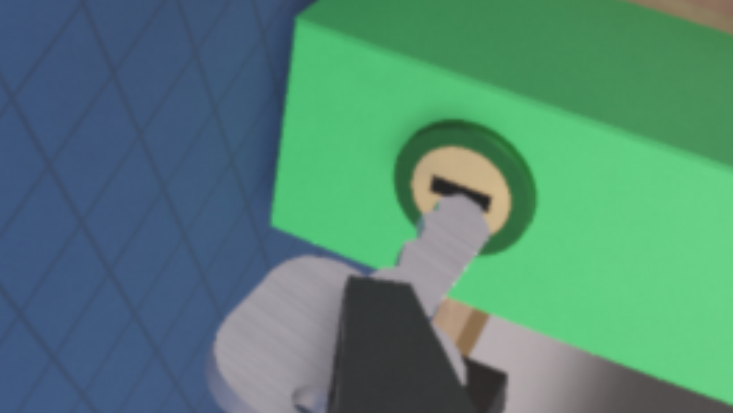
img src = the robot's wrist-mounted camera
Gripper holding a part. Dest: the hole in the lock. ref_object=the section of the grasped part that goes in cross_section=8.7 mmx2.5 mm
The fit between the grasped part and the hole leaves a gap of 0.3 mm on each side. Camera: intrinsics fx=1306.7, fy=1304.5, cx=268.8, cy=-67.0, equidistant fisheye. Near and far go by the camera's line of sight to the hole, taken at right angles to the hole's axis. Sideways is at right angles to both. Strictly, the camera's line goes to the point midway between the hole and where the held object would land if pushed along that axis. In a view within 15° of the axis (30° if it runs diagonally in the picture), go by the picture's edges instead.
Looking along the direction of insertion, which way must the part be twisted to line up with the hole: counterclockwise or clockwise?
counterclockwise

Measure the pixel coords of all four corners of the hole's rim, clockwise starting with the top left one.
(432, 173), (493, 196), (488, 213), (428, 191)

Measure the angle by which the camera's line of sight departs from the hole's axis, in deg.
37 degrees

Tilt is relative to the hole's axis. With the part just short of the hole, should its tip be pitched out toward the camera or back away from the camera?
Back away from the camera

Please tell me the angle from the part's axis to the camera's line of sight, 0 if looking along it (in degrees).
39 degrees

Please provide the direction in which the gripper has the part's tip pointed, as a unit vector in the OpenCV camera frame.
[0.51, -0.34, 0.79]

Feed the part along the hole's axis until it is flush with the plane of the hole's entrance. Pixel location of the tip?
(512, 147)

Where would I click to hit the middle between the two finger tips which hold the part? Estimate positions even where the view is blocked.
(368, 312)

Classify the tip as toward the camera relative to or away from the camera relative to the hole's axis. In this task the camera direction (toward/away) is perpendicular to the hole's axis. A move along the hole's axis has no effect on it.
toward

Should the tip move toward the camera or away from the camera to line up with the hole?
away

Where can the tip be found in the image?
(467, 207)

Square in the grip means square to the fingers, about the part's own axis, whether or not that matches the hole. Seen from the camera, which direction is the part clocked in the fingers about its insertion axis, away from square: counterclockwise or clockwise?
clockwise

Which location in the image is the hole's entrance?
(460, 193)

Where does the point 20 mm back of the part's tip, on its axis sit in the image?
(398, 295)
